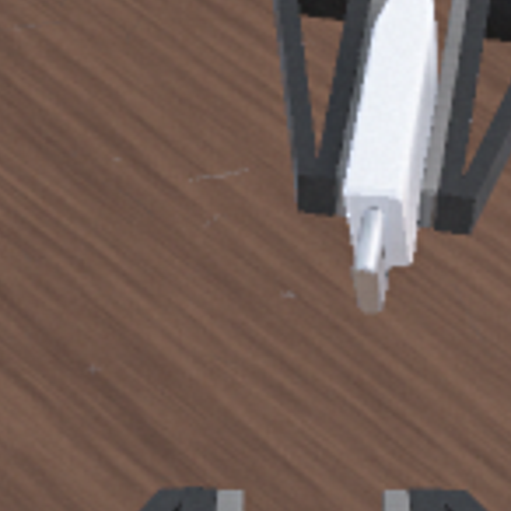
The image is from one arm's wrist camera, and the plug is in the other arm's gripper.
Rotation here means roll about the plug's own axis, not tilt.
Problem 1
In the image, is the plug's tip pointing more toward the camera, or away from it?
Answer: Toward

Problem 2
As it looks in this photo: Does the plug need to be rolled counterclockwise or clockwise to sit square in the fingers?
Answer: Clockwise

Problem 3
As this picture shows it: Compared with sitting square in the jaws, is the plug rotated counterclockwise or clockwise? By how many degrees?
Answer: Counterclockwise, 8°

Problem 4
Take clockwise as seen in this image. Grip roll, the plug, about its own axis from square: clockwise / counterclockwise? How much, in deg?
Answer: Counterclockwise, 8°

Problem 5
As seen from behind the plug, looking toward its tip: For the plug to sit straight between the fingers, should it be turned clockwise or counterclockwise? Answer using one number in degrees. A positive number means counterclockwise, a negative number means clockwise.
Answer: 8
